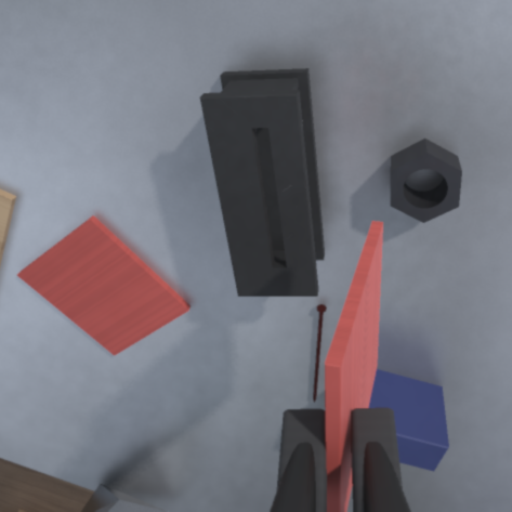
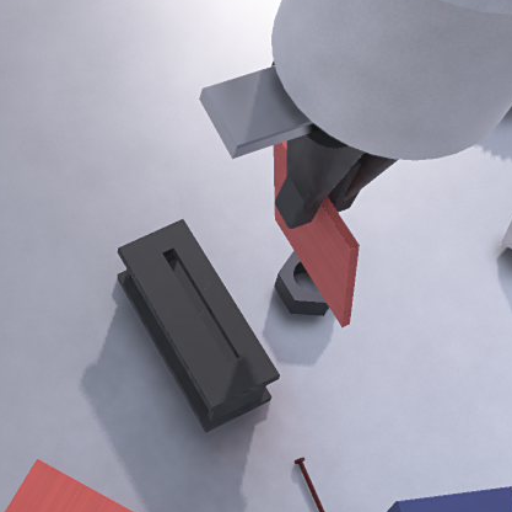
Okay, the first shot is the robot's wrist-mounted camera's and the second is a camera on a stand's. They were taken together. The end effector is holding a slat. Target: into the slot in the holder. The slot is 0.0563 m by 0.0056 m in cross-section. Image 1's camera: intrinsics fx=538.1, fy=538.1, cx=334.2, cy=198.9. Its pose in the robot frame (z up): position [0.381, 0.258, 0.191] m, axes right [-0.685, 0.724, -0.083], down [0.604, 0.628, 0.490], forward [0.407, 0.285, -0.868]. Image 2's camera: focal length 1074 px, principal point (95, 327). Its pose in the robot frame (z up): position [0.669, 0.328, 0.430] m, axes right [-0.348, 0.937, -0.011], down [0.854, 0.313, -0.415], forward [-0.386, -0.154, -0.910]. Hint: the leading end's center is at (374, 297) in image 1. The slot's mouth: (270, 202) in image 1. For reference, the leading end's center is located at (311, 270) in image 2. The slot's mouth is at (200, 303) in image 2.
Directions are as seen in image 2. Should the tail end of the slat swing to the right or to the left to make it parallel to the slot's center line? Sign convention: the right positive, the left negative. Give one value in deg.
8
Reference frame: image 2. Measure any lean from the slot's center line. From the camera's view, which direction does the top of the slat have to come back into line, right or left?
Right
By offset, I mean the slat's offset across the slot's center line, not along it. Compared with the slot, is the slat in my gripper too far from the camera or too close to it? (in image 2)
It's too far from the camera.
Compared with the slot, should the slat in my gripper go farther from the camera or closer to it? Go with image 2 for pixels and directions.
It should go closer to the camera.
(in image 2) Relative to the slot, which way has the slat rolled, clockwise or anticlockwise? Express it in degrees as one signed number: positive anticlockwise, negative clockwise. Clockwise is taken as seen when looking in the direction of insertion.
-3
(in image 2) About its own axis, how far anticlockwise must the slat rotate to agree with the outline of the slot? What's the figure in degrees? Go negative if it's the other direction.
3
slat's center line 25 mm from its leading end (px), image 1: (361, 350)
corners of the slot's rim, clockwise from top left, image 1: (251, 128), (268, 127), (286, 267), (272, 267)
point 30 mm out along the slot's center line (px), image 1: (252, 251)
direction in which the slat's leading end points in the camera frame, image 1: [0.21, -0.42, 0.88]
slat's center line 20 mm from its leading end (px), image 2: (312, 245)
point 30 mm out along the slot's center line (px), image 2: (206, 270)
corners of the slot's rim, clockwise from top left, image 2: (162, 252), (173, 247), (240, 356), (228, 362)
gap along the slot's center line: 28.9 mm
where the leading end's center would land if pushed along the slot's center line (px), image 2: (299, 302)
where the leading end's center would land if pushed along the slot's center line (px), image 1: (376, 245)
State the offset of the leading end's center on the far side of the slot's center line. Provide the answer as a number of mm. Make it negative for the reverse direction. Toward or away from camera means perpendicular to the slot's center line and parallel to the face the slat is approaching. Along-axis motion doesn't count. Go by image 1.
9.4
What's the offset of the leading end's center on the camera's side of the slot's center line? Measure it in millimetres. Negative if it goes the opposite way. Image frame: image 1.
-9.4
